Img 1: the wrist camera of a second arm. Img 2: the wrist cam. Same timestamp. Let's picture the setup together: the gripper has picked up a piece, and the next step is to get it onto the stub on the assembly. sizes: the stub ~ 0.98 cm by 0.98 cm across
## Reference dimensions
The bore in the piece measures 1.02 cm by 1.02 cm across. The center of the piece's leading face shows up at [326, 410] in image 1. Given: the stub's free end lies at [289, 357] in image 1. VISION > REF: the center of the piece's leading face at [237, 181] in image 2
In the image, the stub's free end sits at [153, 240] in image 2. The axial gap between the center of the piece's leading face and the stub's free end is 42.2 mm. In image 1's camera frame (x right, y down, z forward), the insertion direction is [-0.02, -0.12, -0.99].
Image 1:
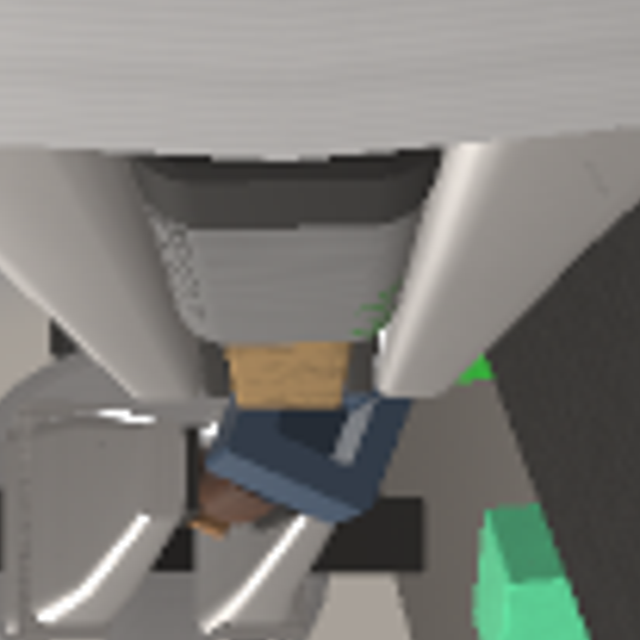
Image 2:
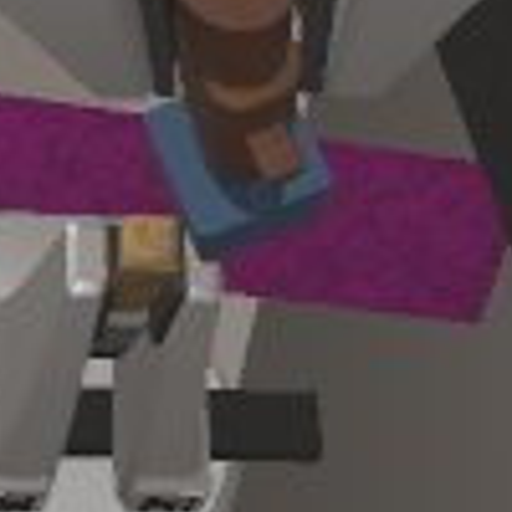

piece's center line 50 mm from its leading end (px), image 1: [236, 471]
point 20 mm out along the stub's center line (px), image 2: [176, 206]
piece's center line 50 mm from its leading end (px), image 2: [234, 26]
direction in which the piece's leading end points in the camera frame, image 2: [0.03, 0.30, 0.95]
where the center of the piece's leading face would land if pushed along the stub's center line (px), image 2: [177, 257]
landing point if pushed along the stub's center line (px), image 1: [336, 326]
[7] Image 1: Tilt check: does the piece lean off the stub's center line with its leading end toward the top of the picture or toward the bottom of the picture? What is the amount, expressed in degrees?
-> up, 0.3 deg
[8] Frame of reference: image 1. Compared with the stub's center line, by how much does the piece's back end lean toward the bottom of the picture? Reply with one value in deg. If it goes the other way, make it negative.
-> +0.3
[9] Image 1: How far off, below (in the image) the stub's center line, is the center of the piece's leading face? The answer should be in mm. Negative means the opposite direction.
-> -2.9
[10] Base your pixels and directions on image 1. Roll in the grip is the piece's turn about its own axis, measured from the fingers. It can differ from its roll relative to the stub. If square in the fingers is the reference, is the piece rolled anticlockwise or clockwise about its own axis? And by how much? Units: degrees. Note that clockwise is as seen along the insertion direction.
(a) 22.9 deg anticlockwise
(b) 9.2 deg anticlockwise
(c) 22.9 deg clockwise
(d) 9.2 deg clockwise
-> a
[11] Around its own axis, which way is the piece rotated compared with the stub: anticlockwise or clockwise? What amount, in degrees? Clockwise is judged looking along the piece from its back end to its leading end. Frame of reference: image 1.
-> anticlockwise, 22.9 deg
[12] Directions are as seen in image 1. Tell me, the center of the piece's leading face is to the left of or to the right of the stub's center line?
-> right
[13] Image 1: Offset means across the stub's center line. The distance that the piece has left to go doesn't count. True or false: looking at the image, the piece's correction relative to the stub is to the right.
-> False
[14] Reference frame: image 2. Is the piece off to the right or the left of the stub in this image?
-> The right
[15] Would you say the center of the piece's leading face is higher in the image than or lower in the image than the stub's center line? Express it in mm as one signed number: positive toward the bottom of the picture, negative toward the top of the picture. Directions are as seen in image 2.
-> +2.8
